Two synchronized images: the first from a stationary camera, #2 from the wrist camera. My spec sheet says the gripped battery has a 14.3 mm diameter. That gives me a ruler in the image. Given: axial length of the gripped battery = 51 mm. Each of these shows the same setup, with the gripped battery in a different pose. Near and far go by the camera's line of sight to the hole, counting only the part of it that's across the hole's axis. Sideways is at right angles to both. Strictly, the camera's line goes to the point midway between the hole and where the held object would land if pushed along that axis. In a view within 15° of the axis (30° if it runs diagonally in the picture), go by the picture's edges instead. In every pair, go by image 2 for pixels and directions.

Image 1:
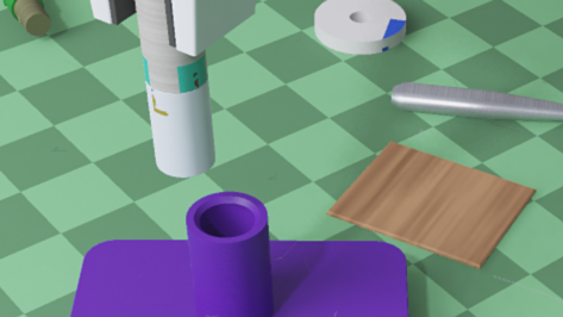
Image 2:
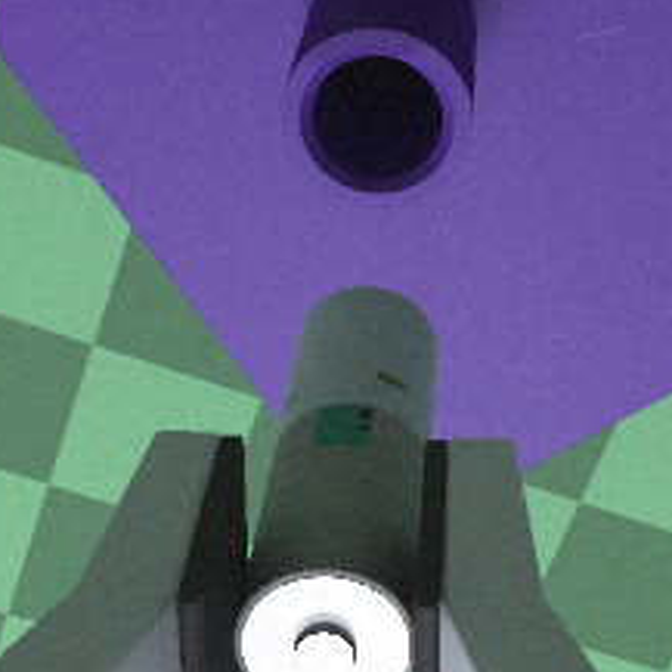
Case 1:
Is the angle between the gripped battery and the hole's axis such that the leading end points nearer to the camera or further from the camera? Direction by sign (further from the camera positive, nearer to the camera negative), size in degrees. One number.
0.0
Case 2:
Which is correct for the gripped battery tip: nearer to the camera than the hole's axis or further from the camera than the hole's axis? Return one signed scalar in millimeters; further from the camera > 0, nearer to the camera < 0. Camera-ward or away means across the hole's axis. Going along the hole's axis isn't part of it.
14
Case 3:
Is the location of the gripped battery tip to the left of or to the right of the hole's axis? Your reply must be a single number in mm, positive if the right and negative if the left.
3
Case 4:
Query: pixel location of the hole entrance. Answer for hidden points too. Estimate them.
(376, 122)
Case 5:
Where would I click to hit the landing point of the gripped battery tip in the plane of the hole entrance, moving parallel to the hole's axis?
(383, 237)

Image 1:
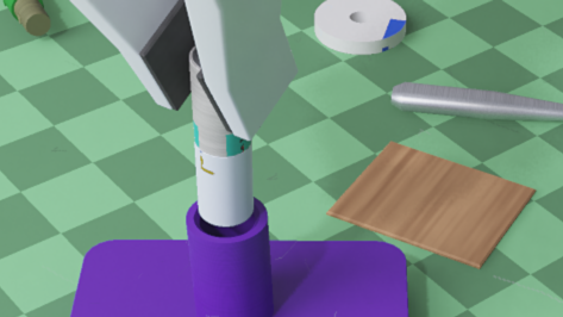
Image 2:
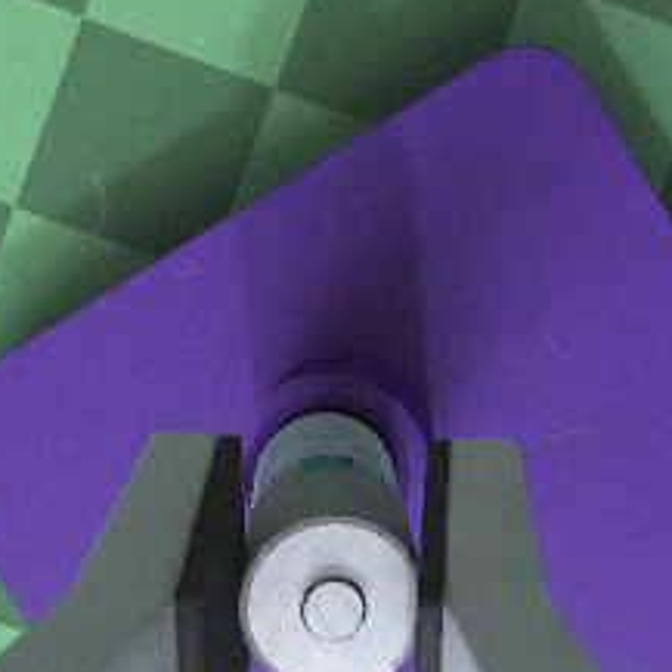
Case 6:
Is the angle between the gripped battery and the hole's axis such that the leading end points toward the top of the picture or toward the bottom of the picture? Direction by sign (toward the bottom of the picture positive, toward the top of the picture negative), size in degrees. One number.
-2.7
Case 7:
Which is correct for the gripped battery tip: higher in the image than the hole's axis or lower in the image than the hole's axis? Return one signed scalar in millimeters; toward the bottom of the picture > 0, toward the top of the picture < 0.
0
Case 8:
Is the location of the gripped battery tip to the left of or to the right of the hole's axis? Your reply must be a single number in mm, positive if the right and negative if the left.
0
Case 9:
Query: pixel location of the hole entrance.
(327, 476)
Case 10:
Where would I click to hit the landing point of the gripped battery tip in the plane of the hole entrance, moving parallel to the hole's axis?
(326, 476)

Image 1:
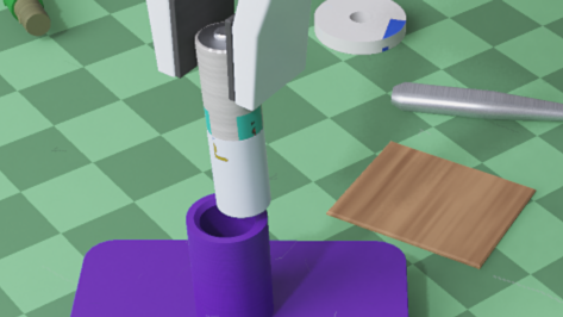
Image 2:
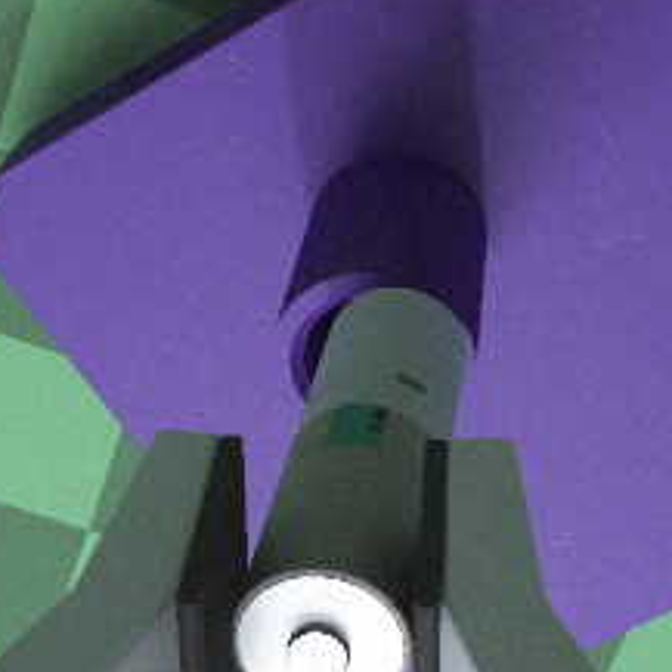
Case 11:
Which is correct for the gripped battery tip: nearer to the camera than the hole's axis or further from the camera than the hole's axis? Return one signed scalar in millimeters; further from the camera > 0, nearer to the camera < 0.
-4
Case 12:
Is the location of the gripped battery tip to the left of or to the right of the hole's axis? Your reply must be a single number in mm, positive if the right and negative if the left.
2
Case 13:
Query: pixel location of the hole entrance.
(373, 365)
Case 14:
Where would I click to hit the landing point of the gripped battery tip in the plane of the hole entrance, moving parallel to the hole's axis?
(401, 332)

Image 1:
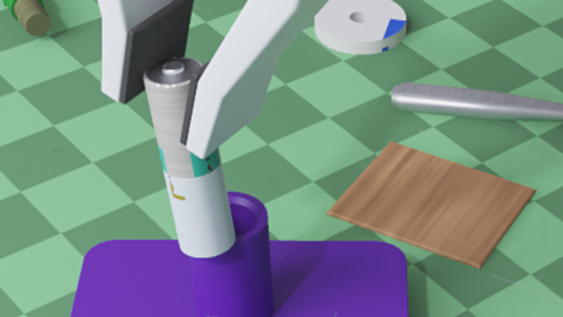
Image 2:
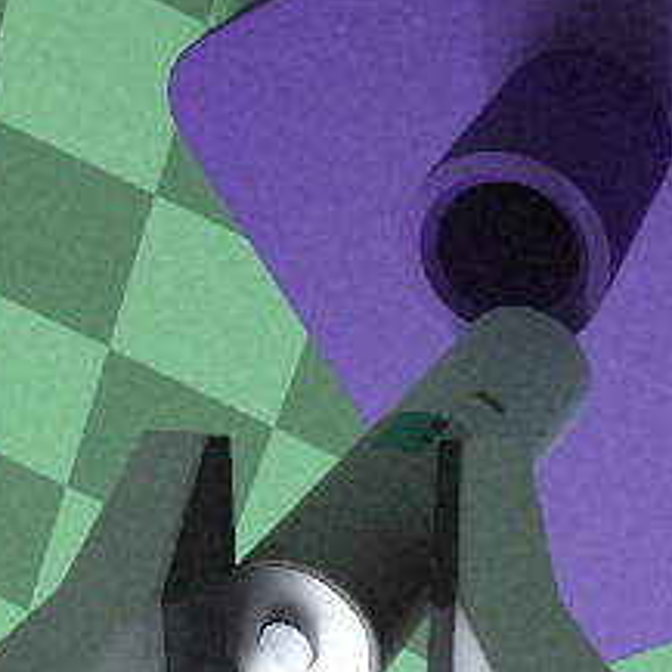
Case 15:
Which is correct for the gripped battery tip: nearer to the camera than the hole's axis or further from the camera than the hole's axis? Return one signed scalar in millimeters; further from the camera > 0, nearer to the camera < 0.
9
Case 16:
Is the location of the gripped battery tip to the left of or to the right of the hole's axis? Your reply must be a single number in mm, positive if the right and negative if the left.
8
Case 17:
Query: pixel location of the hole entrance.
(503, 255)
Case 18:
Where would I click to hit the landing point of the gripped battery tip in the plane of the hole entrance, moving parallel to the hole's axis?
(527, 365)

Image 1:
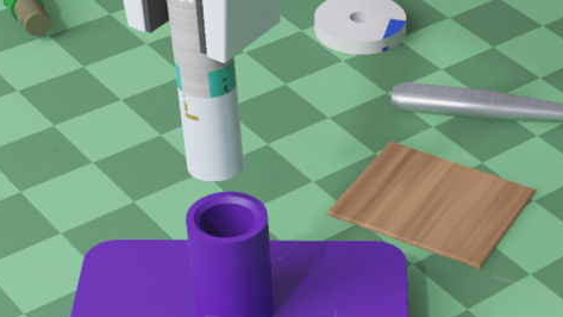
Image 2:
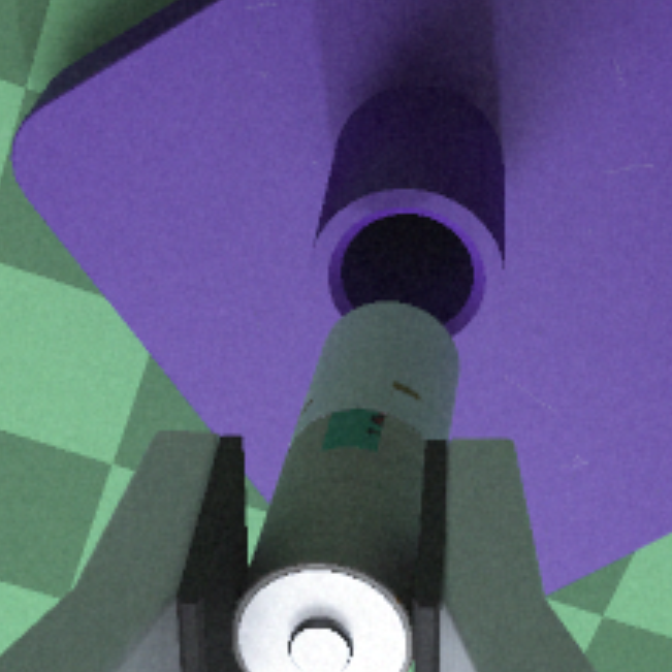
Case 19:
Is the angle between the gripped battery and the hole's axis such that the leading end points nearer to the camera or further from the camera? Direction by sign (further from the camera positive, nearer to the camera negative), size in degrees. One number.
2.2
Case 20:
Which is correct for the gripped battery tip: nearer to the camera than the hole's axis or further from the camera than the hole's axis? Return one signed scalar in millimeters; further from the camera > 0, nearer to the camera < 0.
2
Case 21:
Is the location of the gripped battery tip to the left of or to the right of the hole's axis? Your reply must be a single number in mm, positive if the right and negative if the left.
-1
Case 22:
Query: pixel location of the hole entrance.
(407, 279)
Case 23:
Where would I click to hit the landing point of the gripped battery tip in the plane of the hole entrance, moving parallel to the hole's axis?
(399, 291)
